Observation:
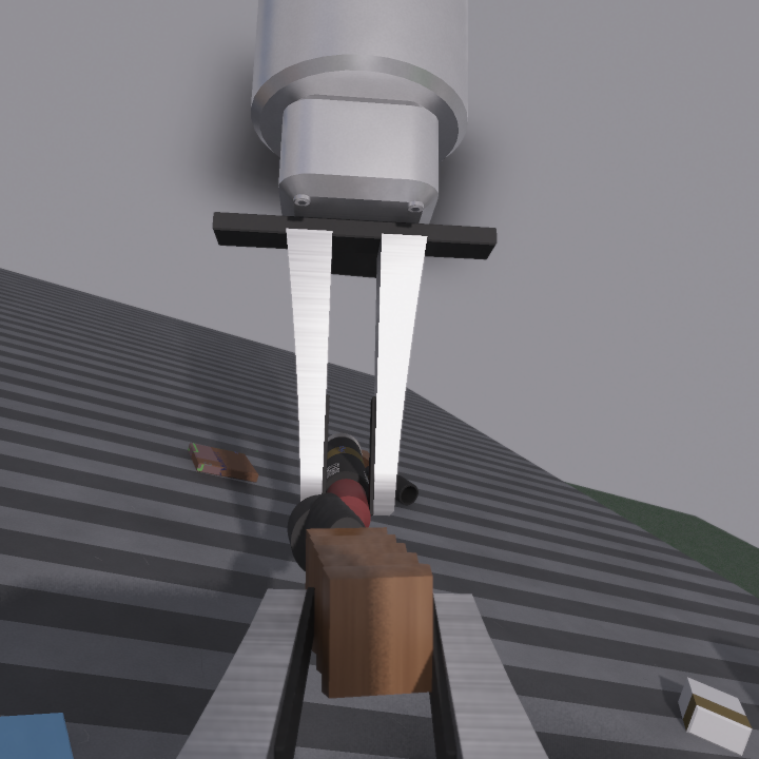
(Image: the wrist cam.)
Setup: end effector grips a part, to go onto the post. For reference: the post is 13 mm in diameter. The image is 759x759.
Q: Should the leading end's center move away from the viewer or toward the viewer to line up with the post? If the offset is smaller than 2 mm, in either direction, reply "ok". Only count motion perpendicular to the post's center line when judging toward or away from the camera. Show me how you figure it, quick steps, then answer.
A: Leading end at (320, 527), post at (348, 520)
Gap along the axis ≈ 13.9 mm
Pushed straight on, it lands at (320, 512)
Its miss has a component of 9.2 px toward the viewer
Scale that way ≈ 3.47 px/mm
Offset = 9.2 / 3.47 = 2.7 mm
=> away
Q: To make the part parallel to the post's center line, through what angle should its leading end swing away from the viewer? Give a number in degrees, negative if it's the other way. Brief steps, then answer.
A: Leading end at (320, 527)
50 mm back along its center line: (344, 569)
If it were straight, that would be at (318, 606)
The difference has a component of 34.3 px toward the viewer
At about 5.09 px/mm, that's 34.3 / 5.09 = 6.7 mm
Its tail end leans asin(6.7 / 50) = 8° that way, so its leading end points away from the viewer
=> -8
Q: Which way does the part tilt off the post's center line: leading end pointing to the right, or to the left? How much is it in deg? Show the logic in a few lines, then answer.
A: Leading end at (320, 527)
50 mm back along its center line: (344, 569)
If it were straight, that would be at (318, 606)
The difference has a component of 27.3 px to the right
At about 5.27 px/mm, that's 27.3 / 5.27 = 5.2 mm
Its tail end leans asin(5.2 / 50) = 6° that way, so its leading end points to the left
=> left, 6 degrees
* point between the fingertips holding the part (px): (369, 611)
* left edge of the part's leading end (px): (287, 530)
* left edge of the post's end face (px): (332, 521)
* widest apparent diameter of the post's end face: 32 px
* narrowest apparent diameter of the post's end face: 31 px
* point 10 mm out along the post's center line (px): (349, 531)
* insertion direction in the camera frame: [-0.08, -0.09, 0.99]
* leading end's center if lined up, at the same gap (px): (349, 535)
